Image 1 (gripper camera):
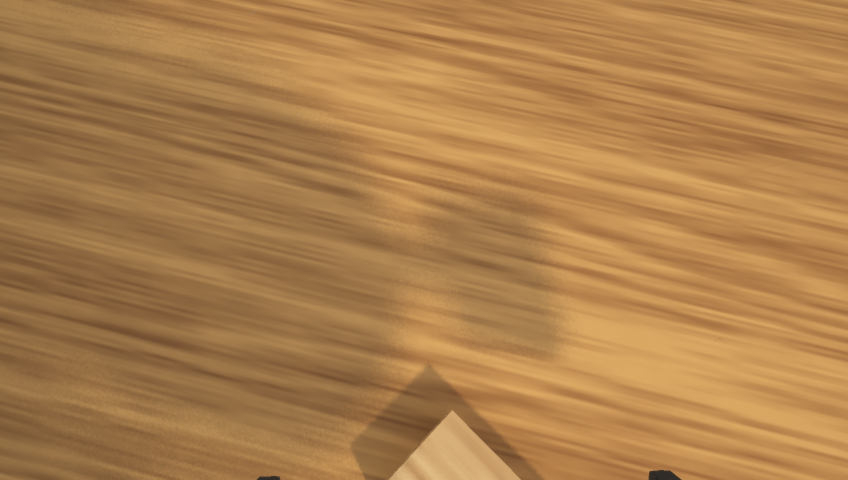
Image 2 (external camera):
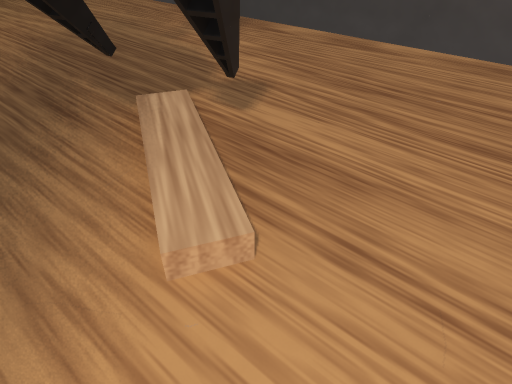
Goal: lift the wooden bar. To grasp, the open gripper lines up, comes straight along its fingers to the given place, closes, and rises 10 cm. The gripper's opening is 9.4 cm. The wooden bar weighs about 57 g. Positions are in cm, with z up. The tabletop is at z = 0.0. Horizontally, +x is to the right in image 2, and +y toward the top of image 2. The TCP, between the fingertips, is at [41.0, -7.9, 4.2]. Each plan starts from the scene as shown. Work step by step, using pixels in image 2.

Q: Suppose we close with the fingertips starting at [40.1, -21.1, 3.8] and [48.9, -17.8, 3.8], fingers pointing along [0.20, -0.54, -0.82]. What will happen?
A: Open fingertips: [70, 182] and [300, 139]
Their height above the table: 3.8 cm
Way in: clear.
Between the pads: nothing. They close 2.4 cm short of it.
Answer: The fingers miss it, and close on air.

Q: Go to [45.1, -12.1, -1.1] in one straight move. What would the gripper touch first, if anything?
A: Path of the gripper's tip: [167, 61] to [228, 162]
Height above the table: 4.2 cm to -1.1 cm
After 3.6 cm, a finger hits the wooden bar at [136, 98].
Answer: The wooden bar

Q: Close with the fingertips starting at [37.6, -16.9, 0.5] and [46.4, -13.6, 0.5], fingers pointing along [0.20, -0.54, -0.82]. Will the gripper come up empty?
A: Open fingertips: [77, 185] and [247, 153]
Their height above the table: 0.5 cm
Way in: clear.
The fingers overlap it by 1.5 cm from their tips.
Width at the pads: 3.6 cm
Once gripped, the pads press on it head-on.
Weight: about 57 g
Center of mass: [179, 156]
The pads can hold that.
Answer: No.

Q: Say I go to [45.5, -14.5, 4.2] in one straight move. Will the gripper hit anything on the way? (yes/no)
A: Path of the gripper's tip: [167, 61] to [228, 101]
Height above the table: 4.2 cm to 4.2 cm
Nothing is in the way.
Answer: no

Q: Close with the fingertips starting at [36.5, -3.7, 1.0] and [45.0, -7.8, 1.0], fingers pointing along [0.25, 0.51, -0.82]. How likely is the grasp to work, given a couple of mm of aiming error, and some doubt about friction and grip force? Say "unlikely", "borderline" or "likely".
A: Open fingertips: [128, 84] and [229, 105]
Their height above the table: 1.0 cm
Way in: clear.
The fingers overlap it by 1.0 cm from their tips.
They meet a corner or a slope.
That's too steep for friction to hold.
Answer: unlikely

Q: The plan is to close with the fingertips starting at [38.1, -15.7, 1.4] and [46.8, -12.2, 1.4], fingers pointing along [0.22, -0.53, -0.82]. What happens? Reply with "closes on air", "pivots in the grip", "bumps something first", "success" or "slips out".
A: Open fingertips: [90, 160] and [253, 129]
Their height above the table: 1.4 cm
Way in: clear.
The fingers overlap it by 0.5 cm from their tips.
Width at the pads: 3.7 cm
Once gripped, the pads press on it about 5° from head-on.
Weight: about 57 g
Center of mass: [179, 156]
The pads can hold that.
Answer: success

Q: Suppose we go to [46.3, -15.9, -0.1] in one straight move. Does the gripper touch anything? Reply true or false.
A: Path of the gripper's tip: [167, 61] to [245, 185]
Height above the table: 4.2 cm to -0.1 cm
After 5.8 cm, a finger hits the wooden bar at [142, 114].
Answer: true

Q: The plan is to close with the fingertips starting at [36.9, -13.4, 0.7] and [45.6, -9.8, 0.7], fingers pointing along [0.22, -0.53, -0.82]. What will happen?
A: Open fingertips: [89, 149] and [237, 122]
Their height above the table: 0.7 cm
Way in: clear.
The fingers overlap it by 1.4 cm from their tips.
Width at the pads: 3.6 cm
Once gripped, the pads press on it head-on.
Weight: about 57 g
Center of mass: [179, 156]
The pads can hold that.
Answer: It's held firmly, and lifts cleanly.
